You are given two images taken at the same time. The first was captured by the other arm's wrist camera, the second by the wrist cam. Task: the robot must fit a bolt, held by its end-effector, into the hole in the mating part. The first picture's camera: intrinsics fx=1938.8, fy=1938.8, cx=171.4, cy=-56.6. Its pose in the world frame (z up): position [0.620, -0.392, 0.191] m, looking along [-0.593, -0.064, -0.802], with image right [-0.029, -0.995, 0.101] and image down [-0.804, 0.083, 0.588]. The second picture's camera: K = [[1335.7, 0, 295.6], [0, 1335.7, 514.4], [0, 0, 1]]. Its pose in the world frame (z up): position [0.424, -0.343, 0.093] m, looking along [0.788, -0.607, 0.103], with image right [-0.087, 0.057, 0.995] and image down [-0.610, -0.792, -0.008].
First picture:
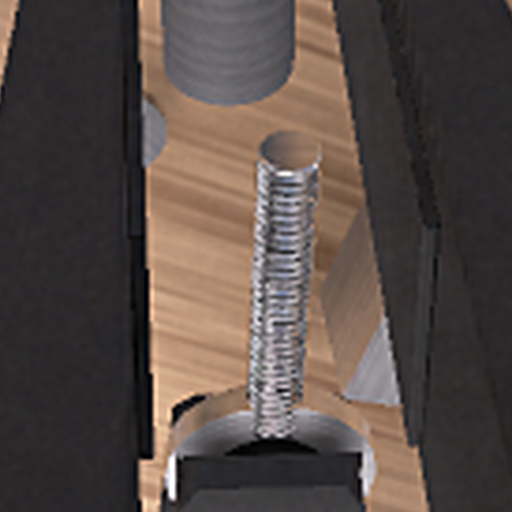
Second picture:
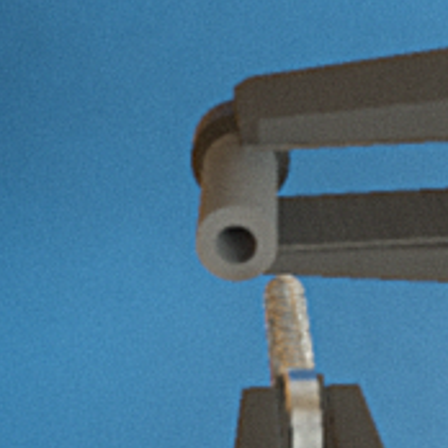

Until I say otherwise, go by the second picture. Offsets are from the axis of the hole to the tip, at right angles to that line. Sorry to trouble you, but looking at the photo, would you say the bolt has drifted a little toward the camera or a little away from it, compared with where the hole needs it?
away
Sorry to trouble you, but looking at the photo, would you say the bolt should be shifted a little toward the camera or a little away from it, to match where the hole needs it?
toward
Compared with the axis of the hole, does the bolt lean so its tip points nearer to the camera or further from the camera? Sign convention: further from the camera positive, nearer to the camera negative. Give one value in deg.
2
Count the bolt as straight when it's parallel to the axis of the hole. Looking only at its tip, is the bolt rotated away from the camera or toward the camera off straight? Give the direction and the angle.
Away from the camera, 2°
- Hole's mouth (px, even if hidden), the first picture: [228, 59]
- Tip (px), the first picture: [290, 150]
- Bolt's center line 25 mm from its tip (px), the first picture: [272, 413]
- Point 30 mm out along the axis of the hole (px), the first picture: [229, 362]
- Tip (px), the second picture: [283, 292]
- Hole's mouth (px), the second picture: [236, 244]
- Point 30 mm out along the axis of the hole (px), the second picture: [227, 411]
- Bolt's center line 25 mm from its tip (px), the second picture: [298, 427]
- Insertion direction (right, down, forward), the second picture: [-0.01, -0.61, 0.79]
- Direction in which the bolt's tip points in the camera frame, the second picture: [-0.06, -0.58, 0.81]
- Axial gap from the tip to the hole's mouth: 3.4 mm
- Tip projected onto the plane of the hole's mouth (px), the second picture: [283, 275]
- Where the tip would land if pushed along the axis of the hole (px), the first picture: [291, 110]
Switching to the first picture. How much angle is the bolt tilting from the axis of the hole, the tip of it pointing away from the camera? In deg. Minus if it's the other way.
3
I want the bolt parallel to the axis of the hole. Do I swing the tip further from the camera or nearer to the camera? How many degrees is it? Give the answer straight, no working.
Nearer, 3°
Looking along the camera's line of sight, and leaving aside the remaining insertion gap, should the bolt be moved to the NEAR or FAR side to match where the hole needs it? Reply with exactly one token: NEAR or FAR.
FAR
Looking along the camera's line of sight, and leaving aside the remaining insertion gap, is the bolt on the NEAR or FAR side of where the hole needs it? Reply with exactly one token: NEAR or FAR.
NEAR
